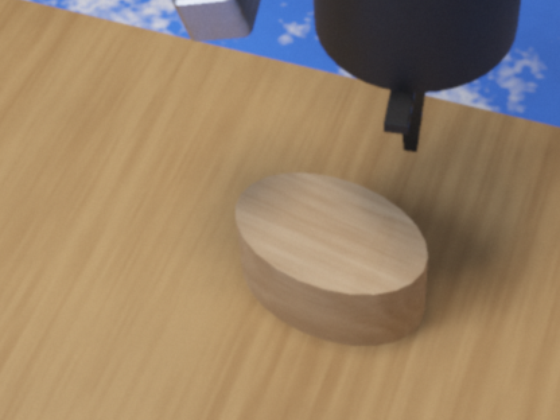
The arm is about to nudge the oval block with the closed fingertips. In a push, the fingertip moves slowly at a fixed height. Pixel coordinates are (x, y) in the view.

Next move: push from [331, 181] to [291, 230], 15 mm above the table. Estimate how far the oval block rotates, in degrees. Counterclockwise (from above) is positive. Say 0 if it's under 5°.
19
